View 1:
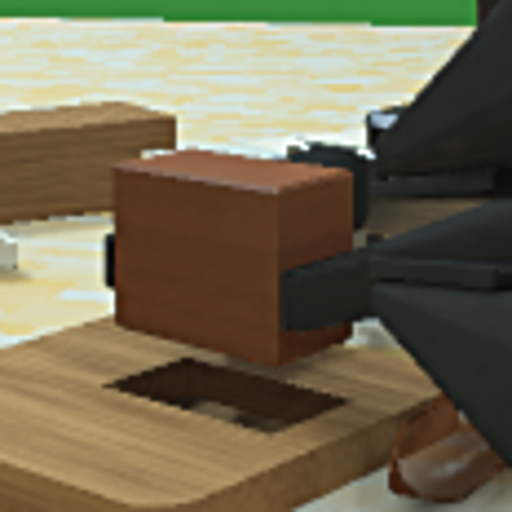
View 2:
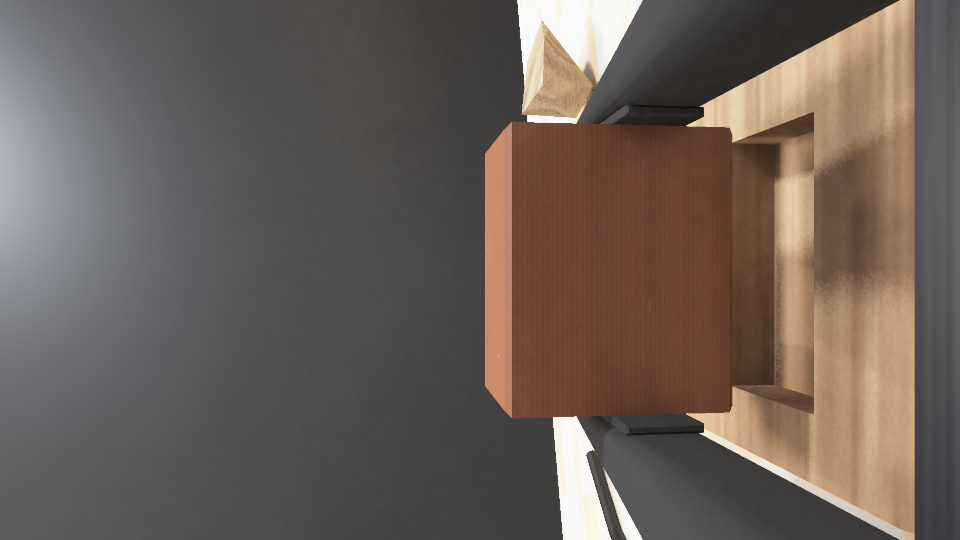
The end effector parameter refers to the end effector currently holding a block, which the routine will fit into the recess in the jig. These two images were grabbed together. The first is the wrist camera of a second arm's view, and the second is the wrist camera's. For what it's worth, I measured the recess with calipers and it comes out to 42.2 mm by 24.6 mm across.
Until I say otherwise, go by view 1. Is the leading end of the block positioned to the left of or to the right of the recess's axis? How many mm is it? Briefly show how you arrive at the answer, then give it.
Leading end at (231, 335), recess at (225, 393)
Gap along the axis ≈ 11.2 mm
Pushed straight in, it lands at (232, 392)
Its miss has a component of 6.7 px to the right
Scale that way ≈ 5.32 px/mm
Offset = 6.7 / 5.32 = 1.3 mm
=> 1.3 mm right

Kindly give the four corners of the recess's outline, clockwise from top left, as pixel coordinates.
(99, 385), (185, 356), (355, 400), (271, 435)

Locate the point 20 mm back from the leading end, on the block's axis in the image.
(231, 231)

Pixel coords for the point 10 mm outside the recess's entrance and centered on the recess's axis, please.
(225, 342)

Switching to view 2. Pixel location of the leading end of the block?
(701, 269)

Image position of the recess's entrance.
(767, 264)

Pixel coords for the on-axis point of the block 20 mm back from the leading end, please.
(573, 270)

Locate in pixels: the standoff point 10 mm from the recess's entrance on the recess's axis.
(706, 263)

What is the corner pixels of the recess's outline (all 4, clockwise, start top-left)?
(729, 143), (814, 111), (814, 415), (729, 385)

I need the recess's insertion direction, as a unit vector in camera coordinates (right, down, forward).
[0.99, 0.00, 0.12]

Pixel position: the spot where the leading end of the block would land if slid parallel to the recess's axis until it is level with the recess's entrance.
(770, 269)
